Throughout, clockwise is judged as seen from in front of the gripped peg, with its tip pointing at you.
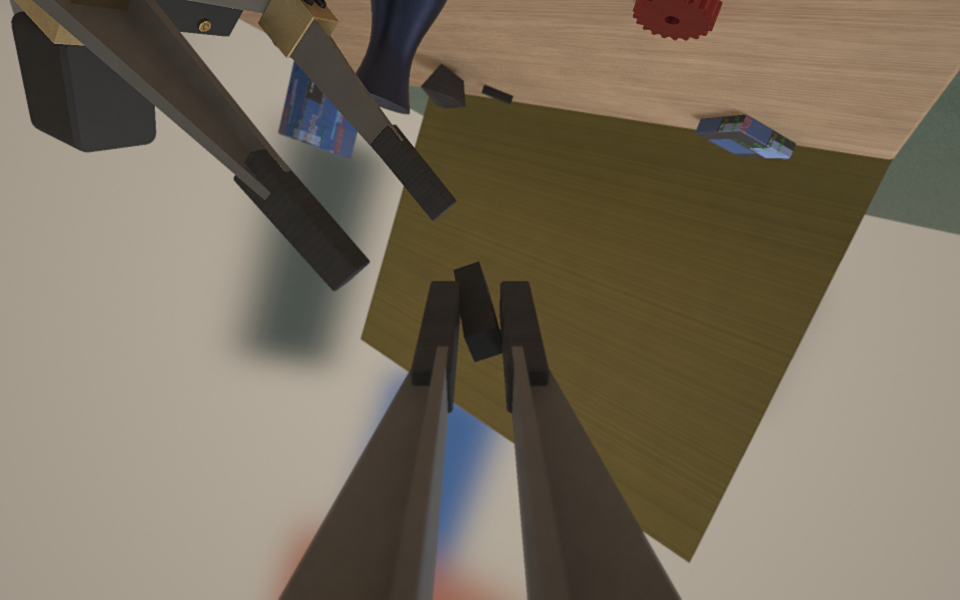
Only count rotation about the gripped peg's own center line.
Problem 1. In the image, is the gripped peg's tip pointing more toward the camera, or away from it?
away
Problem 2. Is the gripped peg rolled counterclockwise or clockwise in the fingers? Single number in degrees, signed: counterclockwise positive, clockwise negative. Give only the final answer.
-17
